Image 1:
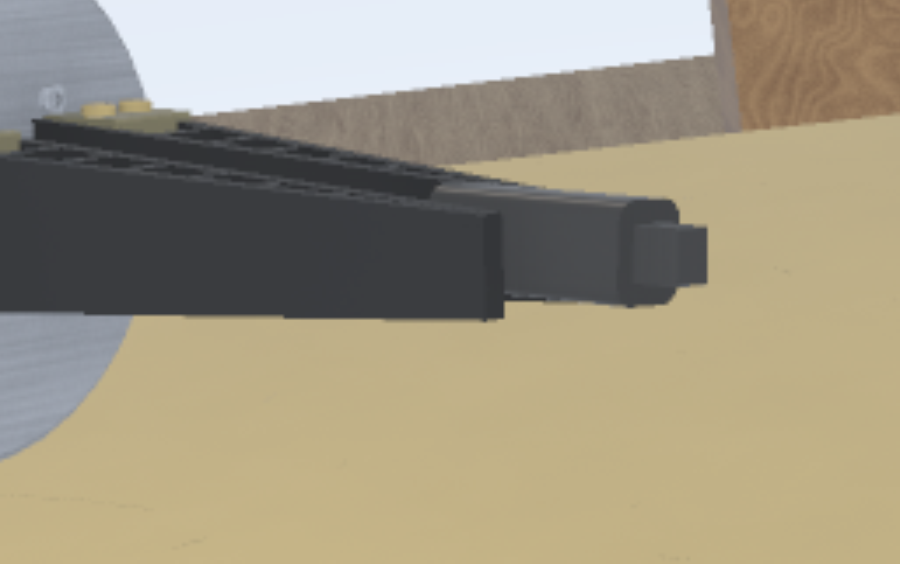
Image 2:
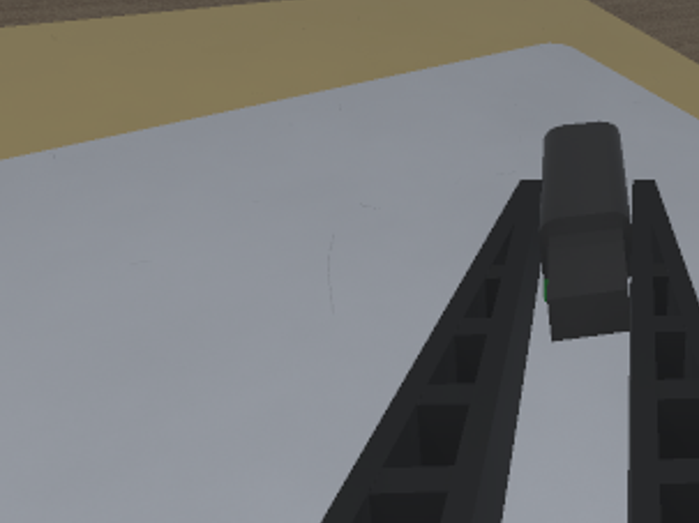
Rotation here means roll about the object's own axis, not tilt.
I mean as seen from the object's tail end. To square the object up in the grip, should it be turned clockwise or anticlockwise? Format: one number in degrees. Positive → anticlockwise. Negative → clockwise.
-5
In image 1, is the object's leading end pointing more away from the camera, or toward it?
toward
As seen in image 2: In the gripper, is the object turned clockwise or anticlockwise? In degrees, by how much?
anticlockwise, 5°
